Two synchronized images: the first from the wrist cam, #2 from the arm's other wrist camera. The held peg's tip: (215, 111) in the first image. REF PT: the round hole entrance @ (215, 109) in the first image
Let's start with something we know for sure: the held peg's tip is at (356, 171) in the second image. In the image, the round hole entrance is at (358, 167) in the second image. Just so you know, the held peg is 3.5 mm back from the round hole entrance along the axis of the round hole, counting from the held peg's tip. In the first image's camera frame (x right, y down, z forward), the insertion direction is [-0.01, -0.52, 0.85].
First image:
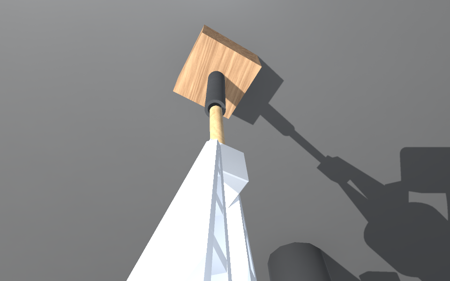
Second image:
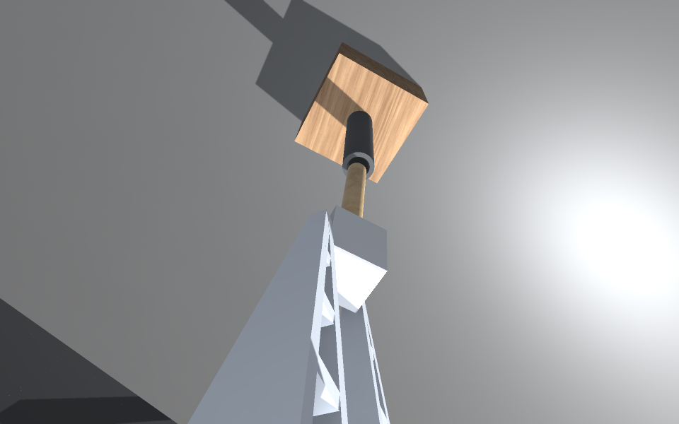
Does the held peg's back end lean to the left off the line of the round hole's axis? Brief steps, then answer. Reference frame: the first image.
Tip at (215, 111)
30 mm back along its center line: (217, 135)
If it were straight, that would be at (215, 135)
The difference has a component of 2.1 px to the right
At about 1.85 px/mm, that's 2.1 / 1.85 = 1.1 mm
Its back end leans asin(1.1 / 30) = 2° that way, so its tip points to the left
So: no
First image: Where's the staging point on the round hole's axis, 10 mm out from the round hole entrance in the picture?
(214, 116)
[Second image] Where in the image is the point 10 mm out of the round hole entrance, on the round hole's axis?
(358, 177)
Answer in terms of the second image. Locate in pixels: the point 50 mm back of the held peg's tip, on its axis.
(348, 235)
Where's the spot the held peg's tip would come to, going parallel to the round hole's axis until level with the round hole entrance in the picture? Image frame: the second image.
(357, 168)
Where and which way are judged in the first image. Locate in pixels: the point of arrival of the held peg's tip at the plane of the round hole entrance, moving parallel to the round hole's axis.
(216, 108)
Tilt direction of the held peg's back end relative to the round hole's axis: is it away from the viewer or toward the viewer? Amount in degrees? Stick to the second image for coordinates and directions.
toward, 1 degree
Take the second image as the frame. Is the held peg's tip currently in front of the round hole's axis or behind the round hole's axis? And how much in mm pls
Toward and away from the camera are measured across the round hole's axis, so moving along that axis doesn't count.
behind, 0.4 mm
